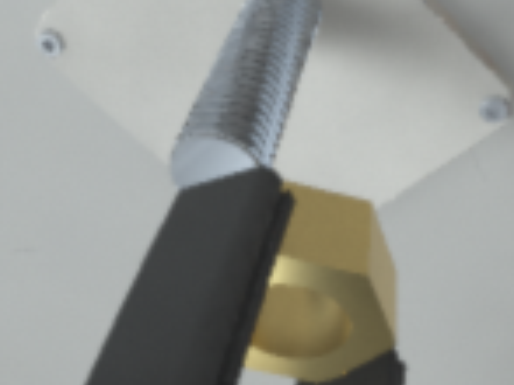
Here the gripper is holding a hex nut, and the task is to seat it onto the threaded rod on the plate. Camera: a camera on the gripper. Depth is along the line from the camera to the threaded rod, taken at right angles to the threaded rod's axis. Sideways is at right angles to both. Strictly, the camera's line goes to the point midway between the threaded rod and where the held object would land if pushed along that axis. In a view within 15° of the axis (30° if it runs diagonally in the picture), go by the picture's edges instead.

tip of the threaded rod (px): [215, 176]
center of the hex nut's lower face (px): [298, 248]
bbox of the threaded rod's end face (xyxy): [170, 137, 262, 213]
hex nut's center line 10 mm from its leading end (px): [291, 302]
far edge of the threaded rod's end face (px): [207, 209]
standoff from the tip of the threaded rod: 8.7 mm
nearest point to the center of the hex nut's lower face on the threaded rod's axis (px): [201, 215]
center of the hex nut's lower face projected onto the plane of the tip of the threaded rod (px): [307, 208]

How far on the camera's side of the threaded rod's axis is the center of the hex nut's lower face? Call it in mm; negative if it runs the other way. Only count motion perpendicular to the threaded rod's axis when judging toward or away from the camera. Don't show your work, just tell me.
-0.4

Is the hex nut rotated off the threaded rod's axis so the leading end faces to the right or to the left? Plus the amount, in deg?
left, 4°

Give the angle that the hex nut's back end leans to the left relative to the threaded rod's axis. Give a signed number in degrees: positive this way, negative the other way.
-4

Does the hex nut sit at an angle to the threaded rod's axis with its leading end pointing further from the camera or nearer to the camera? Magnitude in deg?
nearer, 1°

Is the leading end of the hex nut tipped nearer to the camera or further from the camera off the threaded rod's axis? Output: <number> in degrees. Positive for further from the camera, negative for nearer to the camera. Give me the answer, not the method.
-1
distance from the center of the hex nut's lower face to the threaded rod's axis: 14.6 mm
